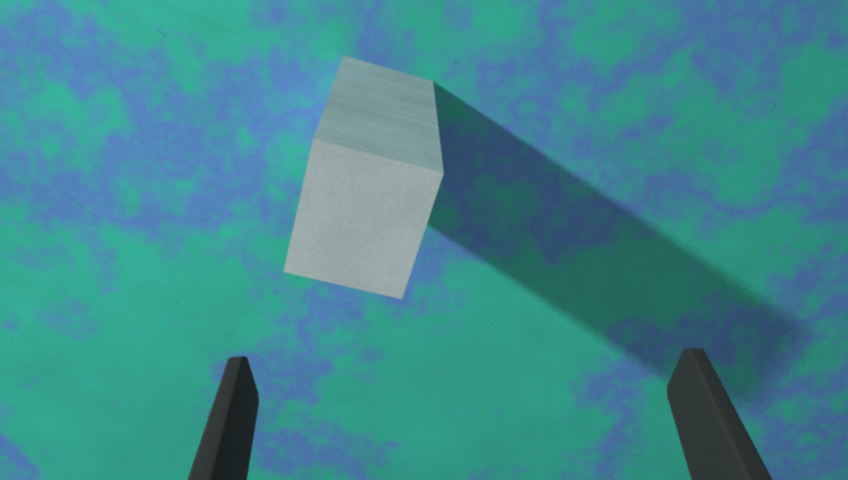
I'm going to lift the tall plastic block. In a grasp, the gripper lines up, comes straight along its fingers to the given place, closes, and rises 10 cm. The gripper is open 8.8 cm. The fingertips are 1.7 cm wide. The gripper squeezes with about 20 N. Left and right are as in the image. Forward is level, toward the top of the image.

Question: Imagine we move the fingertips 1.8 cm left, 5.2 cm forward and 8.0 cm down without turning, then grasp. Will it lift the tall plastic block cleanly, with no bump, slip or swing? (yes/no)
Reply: no

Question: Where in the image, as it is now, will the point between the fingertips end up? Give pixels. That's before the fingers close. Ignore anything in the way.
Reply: [384, 33]
